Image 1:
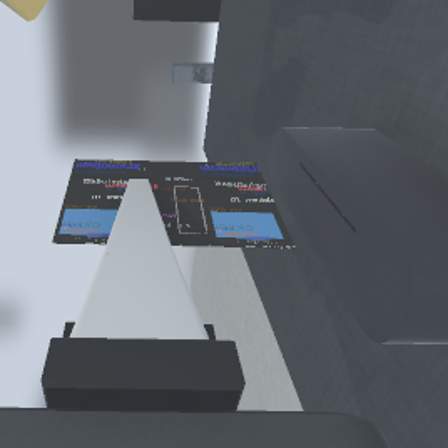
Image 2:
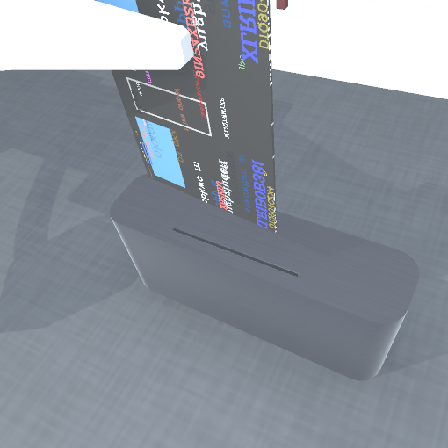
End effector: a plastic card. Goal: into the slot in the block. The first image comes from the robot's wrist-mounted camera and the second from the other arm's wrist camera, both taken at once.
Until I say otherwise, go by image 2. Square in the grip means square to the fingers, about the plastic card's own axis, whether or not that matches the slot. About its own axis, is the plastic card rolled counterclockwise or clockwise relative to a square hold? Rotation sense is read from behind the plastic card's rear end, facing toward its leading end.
clockwise
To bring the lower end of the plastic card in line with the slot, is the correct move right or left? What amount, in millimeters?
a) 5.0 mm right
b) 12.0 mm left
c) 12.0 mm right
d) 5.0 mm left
a
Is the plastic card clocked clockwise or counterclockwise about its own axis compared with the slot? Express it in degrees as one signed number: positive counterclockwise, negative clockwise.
-6
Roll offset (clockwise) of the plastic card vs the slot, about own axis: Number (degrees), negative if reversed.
6
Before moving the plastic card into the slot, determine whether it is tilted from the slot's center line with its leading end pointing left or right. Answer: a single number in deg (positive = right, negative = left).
0
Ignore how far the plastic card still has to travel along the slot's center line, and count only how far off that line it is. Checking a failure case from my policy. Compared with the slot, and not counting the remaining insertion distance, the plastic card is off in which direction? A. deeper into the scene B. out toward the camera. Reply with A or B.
A
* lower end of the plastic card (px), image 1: [273, 199]
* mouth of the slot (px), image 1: [323, 192]
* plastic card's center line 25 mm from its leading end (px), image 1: [212, 198]
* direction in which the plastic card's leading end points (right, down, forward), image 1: [1.00, 0.02, 0.01]
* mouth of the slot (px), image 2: [231, 250]
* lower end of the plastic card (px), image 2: [208, 202]
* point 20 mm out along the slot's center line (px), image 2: [225, 215]
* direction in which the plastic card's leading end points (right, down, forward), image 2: [0.10, 0.58, 0.81]
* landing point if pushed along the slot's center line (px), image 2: [217, 245]
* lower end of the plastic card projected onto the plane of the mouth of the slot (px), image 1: [329, 201]
